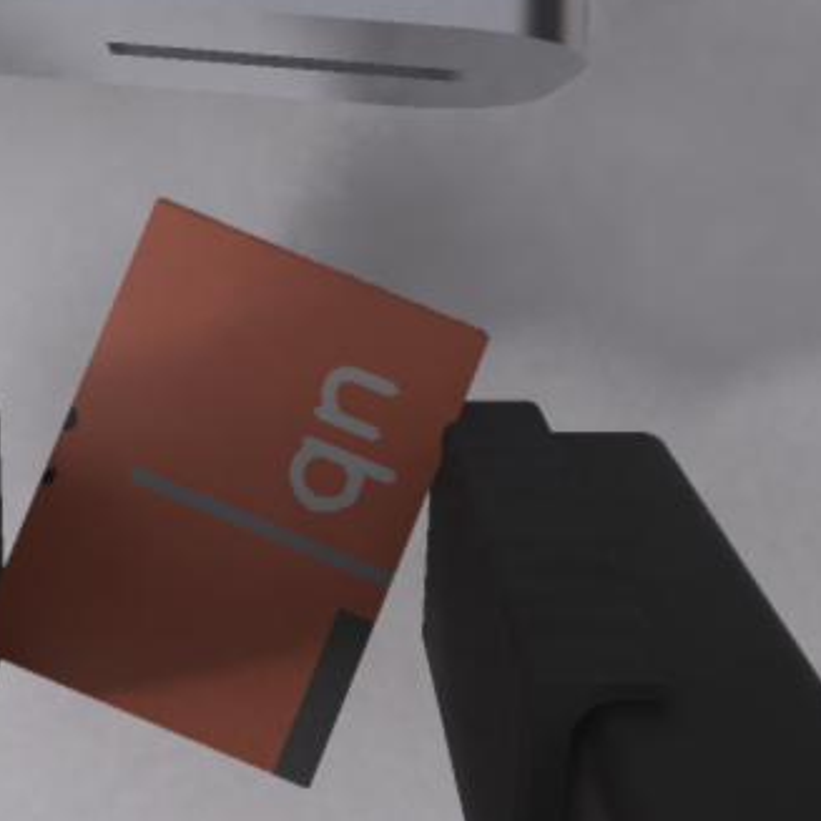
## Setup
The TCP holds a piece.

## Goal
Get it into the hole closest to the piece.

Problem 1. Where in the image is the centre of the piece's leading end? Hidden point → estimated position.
x=322, y=264

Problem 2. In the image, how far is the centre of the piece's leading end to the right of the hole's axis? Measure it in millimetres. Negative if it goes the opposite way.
+3.2

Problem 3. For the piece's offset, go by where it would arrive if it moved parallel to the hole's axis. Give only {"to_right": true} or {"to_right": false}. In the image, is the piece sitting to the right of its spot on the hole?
{"to_right": true}

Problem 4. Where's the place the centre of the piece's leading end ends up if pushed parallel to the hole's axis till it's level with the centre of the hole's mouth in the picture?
x=336, y=59

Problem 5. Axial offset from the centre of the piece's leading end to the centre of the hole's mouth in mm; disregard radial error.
14.1 mm

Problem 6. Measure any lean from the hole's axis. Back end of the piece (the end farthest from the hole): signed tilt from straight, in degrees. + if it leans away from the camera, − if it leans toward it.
8°

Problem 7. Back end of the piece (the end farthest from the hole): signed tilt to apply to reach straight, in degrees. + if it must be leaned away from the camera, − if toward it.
-8°

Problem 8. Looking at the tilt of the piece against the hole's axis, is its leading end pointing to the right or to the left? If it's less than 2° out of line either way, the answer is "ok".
Right

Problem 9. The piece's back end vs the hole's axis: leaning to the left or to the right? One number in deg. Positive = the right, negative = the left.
-18

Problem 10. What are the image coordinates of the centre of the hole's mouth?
x=291, y=62

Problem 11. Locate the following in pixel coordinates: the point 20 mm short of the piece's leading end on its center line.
x=209, y=542

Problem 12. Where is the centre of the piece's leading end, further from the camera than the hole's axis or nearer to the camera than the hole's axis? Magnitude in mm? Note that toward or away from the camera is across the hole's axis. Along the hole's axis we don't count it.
2.0 mm nearer

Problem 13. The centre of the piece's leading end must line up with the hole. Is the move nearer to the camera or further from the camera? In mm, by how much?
2.0 mm further
